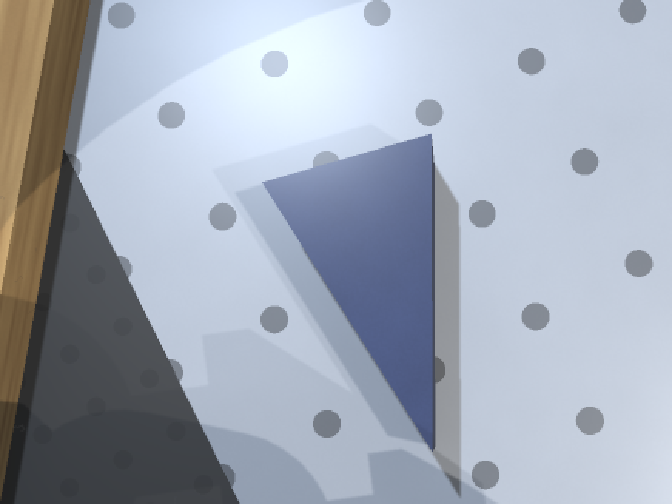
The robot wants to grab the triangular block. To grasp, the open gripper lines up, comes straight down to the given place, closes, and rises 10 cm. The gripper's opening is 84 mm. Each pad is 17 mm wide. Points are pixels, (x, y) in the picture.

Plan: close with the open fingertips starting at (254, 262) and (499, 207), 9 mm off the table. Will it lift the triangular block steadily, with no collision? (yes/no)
yes
